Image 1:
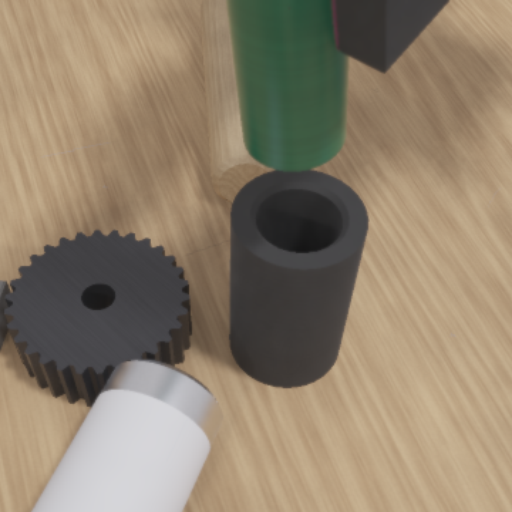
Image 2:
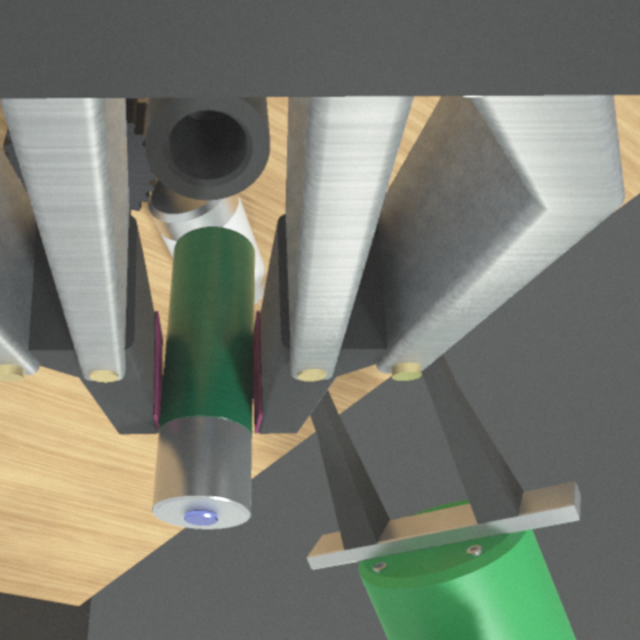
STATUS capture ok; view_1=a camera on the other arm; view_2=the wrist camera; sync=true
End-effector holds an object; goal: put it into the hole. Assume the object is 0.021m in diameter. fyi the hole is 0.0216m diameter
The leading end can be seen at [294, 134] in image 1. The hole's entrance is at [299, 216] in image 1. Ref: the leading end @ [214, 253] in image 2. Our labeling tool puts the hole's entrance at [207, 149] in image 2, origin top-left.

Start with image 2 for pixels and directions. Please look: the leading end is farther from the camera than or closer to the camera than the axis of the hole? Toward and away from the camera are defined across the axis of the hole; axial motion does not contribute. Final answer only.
farther
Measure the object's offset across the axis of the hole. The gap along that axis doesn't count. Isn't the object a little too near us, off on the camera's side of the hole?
No
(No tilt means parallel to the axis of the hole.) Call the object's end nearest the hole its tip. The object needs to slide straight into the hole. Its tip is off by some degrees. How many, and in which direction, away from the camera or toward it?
7 degrees, toward the camera.
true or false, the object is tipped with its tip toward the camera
true
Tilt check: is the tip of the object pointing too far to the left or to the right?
right
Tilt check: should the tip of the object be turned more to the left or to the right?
left
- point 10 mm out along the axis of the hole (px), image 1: [303, 185]
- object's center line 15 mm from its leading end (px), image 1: [291, 73]
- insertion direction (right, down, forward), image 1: [-0.06, 0.56, 0.83]
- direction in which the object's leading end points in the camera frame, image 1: [0.06, 0.50, 0.86]
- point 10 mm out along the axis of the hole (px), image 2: [207, 173]
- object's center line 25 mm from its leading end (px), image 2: [210, 335]
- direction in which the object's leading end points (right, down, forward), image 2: [0.05, -0.89, 0.45]
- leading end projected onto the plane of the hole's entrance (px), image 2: [213, 175]
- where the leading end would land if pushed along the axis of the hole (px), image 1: [284, 238]
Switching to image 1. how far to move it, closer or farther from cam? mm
farther, 7.9 mm
